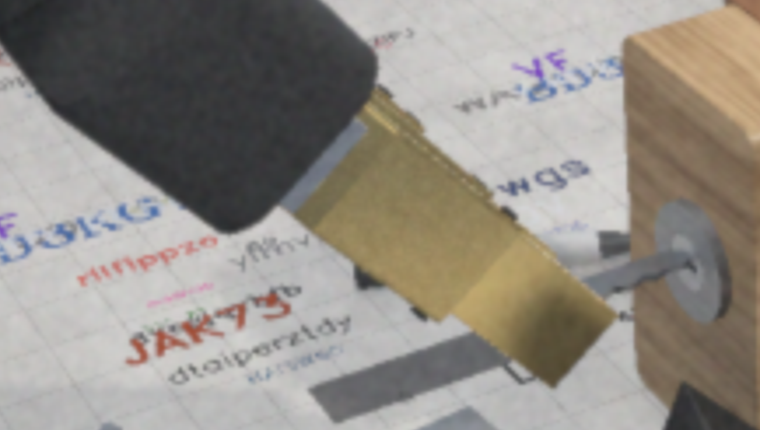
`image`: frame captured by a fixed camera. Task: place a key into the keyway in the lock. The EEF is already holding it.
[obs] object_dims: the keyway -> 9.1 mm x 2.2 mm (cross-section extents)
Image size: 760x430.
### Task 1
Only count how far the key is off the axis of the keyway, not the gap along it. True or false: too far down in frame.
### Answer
False
